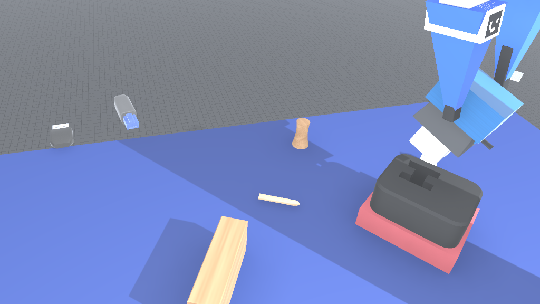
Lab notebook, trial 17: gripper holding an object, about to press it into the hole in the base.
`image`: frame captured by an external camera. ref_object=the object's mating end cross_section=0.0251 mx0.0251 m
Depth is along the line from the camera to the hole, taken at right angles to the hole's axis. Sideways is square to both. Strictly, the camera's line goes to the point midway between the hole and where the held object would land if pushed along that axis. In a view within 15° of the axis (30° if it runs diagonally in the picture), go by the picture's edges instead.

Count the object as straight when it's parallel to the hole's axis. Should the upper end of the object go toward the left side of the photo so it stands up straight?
Yes

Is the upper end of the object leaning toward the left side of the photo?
No

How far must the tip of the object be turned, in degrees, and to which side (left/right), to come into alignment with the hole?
20 degrees, right

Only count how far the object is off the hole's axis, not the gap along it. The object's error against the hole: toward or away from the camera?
Away

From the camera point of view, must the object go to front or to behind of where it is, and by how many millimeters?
To front, 5.0 mm

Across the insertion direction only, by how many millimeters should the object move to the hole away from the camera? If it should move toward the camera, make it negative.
-5.0 mm

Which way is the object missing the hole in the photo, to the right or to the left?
It's missing it to the left.

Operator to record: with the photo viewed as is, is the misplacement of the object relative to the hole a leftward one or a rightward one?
Leftward

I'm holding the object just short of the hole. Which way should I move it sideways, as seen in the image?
Right.

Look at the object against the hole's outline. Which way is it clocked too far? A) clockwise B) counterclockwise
A

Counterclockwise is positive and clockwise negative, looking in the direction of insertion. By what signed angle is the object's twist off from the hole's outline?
-9°
